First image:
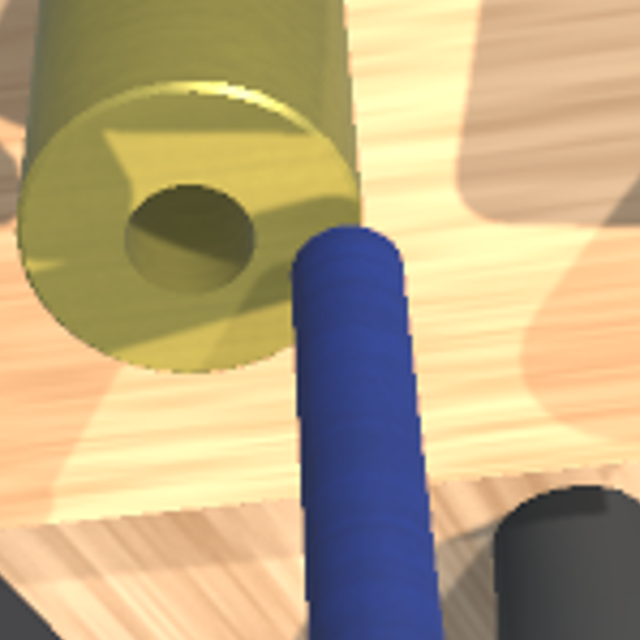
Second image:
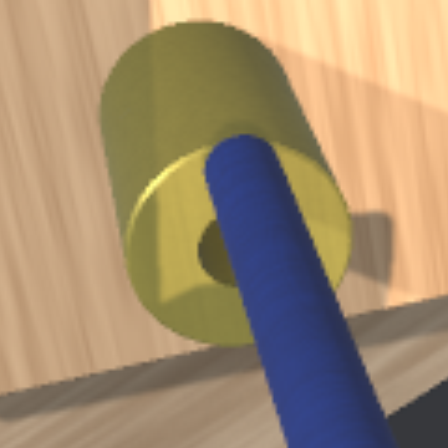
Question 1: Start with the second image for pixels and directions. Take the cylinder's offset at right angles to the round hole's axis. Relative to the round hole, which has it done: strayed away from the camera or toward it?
toward
